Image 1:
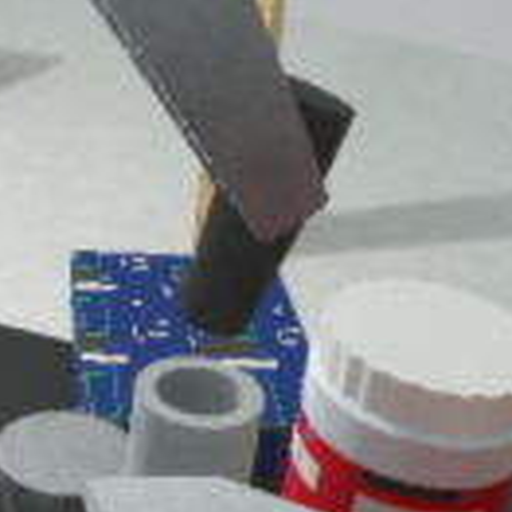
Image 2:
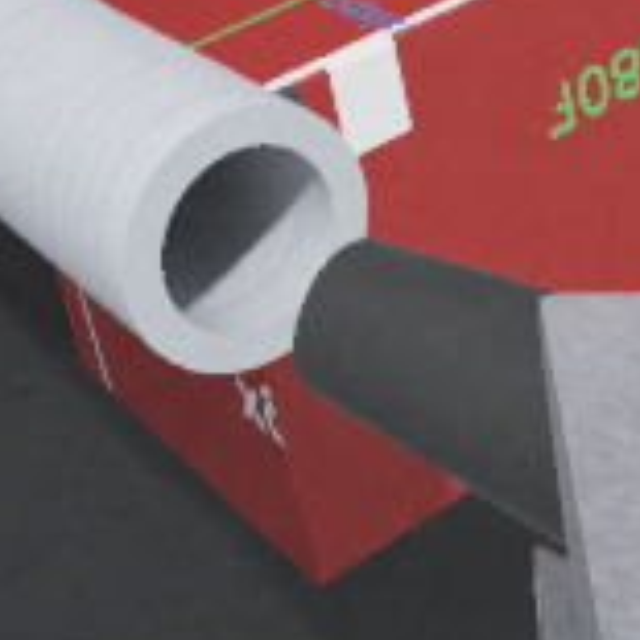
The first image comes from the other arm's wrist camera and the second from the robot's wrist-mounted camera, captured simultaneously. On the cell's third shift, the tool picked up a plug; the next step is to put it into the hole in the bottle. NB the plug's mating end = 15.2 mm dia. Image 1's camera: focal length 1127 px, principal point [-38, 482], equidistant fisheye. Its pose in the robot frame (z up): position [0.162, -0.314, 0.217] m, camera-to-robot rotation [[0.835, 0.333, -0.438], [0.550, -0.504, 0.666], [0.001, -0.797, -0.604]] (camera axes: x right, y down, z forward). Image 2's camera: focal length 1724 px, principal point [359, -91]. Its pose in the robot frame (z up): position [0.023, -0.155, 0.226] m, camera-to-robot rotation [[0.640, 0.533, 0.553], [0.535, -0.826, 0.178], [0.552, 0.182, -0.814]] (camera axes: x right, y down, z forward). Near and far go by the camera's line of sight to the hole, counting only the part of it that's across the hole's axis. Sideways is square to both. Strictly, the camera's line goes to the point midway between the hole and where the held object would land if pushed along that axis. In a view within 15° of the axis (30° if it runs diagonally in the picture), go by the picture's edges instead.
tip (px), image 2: [350, 316]
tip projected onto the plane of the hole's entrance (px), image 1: [200, 393]
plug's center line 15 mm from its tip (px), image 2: [516, 390]
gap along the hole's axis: 15 mm
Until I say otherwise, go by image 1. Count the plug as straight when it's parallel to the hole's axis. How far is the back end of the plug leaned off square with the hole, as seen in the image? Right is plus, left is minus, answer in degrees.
15°
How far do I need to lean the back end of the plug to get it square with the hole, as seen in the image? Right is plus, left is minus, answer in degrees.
-15°
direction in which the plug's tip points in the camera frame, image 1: [-0.26, 0.76, 0.59]
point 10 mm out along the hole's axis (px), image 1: [206, 340]
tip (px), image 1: [210, 318]
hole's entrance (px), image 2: [250, 239]
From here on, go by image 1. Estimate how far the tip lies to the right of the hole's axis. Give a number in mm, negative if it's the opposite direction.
0
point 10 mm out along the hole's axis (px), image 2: [316, 284]
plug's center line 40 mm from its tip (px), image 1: [304, 99]
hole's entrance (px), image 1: [199, 390]
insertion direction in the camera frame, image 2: [-0.55, -0.18, 0.81]
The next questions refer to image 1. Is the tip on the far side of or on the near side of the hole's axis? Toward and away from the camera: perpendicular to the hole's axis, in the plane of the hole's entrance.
near side
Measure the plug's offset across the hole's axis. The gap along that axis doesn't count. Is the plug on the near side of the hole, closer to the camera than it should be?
Yes
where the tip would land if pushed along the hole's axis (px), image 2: [249, 248]
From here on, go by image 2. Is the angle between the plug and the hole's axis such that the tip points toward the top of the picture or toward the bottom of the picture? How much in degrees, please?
down, 8 degrees
